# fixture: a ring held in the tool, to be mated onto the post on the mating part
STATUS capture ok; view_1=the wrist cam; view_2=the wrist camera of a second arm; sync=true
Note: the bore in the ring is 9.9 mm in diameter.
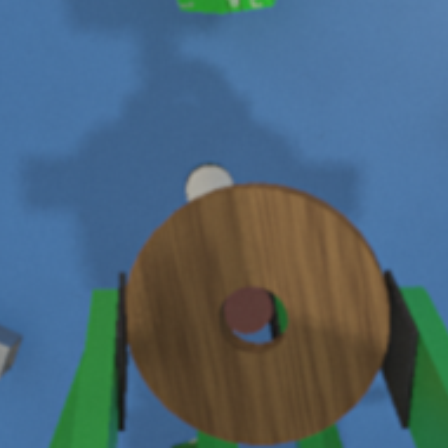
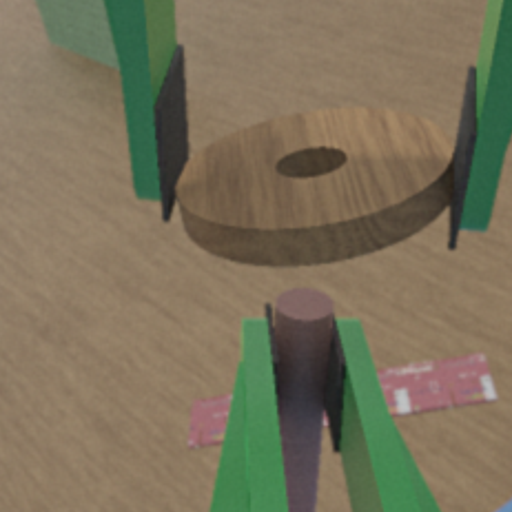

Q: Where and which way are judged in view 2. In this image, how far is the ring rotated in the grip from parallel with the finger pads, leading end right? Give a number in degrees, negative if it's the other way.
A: 11.6

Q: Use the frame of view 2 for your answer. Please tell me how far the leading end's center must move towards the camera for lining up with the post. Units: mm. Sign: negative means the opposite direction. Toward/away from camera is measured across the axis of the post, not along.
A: 3.9

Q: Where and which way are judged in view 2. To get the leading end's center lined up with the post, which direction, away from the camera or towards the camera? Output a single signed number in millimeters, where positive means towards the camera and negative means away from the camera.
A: 3.9

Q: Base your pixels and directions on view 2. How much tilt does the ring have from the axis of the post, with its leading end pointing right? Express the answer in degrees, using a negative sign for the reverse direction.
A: 11.6

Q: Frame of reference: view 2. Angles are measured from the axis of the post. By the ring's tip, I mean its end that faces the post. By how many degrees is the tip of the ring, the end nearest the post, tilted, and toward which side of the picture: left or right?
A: 11.6° to the right
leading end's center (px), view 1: (257, 310)
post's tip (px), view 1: (246, 309)
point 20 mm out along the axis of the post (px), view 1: (257, 346)
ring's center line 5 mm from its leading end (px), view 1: (253, 319)
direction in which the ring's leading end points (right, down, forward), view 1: [0.19, -0.23, 0.95]
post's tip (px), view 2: (304, 303)
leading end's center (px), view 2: (316, 198)
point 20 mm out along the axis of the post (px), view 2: (313, 177)
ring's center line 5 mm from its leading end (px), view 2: (311, 165)
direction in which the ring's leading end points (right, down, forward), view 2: [0.18, 0.86, 0.49]
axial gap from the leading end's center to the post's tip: 15.0 mm
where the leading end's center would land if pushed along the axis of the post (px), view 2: (310, 289)
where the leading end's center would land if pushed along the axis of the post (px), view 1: (249, 285)
